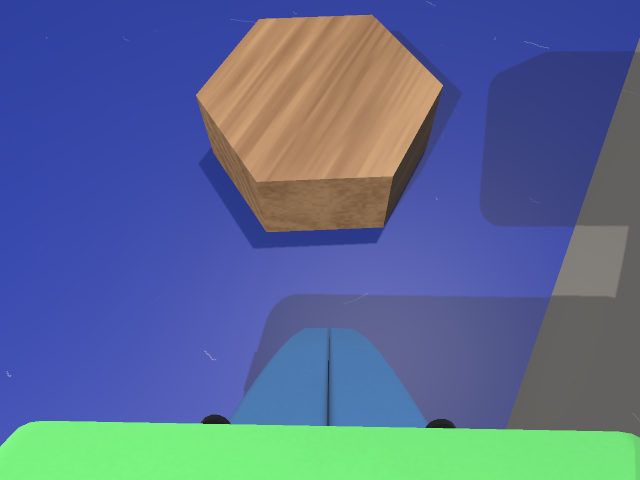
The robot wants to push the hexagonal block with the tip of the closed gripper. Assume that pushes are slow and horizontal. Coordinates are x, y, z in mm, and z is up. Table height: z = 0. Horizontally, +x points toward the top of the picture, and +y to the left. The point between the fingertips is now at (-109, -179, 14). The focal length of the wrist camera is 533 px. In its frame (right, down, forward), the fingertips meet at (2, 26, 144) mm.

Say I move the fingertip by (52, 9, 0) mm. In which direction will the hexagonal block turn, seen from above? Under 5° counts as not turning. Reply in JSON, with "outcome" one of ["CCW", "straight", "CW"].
{"outcome": "CW"}

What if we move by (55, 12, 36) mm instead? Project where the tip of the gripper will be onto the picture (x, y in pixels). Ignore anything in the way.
(280, 88)

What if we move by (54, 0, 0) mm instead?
(327, 173)
